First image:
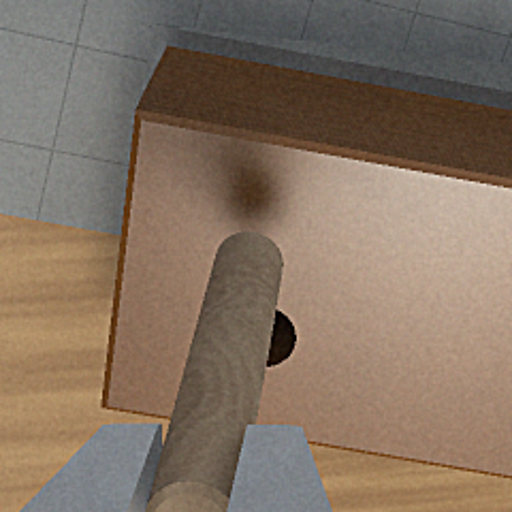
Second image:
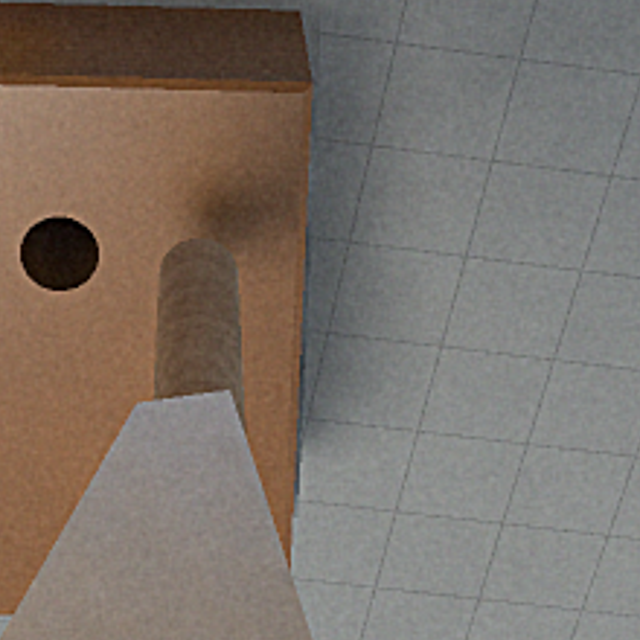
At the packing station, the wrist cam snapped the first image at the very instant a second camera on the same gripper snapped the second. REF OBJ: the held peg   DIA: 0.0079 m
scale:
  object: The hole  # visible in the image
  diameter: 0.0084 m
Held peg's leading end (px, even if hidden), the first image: (249, 261)
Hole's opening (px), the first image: (263, 337)
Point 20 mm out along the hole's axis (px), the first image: (249, 408)
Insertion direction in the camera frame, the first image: [0.02, -0.49, 0.87]
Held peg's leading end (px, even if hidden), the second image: (198, 272)
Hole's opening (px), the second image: (59, 254)
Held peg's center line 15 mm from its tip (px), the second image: (198, 331)
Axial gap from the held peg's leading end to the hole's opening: 1.17 cm
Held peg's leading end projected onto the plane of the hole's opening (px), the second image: (198, 231)
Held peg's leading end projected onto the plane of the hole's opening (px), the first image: (257, 225)
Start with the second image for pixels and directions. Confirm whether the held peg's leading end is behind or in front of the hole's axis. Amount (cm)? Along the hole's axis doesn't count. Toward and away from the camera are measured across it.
0.38 cm in front
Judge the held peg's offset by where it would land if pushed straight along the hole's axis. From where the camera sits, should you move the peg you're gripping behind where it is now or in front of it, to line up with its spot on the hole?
Behind
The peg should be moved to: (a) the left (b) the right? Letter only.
a
